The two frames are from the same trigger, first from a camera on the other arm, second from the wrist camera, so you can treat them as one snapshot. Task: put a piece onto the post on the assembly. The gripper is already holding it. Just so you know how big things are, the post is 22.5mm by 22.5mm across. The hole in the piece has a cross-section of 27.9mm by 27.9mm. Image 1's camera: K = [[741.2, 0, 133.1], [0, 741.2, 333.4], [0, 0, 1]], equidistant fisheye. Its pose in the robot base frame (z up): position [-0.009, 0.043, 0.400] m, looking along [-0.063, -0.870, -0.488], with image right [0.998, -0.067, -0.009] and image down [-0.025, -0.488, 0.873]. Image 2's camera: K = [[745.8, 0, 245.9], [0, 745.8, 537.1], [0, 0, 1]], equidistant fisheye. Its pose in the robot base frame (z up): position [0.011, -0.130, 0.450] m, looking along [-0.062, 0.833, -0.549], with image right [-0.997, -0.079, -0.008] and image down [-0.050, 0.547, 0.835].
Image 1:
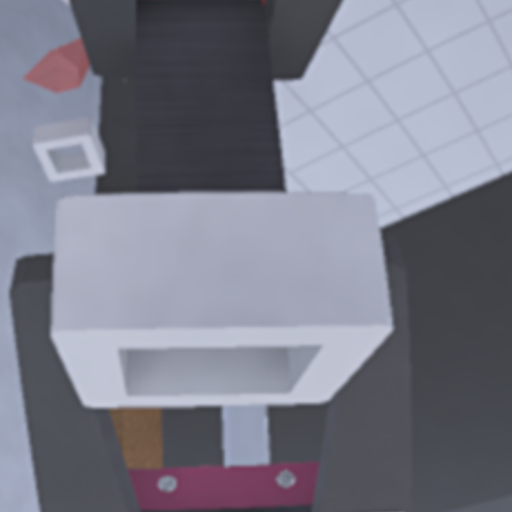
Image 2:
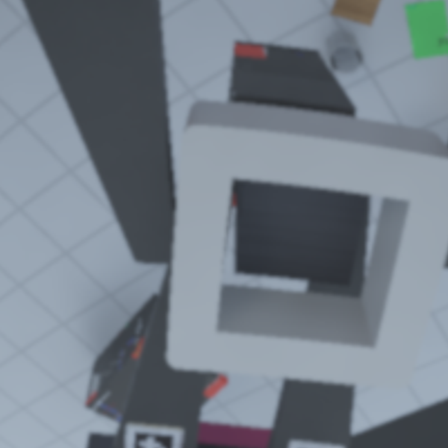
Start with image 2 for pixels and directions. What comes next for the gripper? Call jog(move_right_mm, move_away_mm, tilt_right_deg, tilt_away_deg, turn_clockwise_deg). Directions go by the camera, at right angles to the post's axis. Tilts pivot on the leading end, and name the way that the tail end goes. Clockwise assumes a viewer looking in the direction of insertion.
jog(-0.1, 0.4, 0, 0, 0)
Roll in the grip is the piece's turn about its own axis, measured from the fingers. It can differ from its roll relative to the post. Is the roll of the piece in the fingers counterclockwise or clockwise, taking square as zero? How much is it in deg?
6° clockwise
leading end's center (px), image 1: [209, 258]
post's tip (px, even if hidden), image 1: [209, 256]
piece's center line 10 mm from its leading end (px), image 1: [212, 317]
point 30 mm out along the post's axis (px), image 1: [217, 443]
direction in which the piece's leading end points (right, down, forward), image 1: [0.00, -0.95, 0.31]
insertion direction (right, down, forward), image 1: [0.00, -0.95, 0.31]
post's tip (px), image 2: [300, 226]
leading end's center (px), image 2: [301, 224]
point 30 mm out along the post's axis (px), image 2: [314, 299]
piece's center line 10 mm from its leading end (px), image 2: [305, 245]
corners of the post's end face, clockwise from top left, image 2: [246, 163], [371, 178], [349, 286], [233, 273]
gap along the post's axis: 0.2 mm
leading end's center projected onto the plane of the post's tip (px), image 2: [300, 224]
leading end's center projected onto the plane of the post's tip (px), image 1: [209, 257]
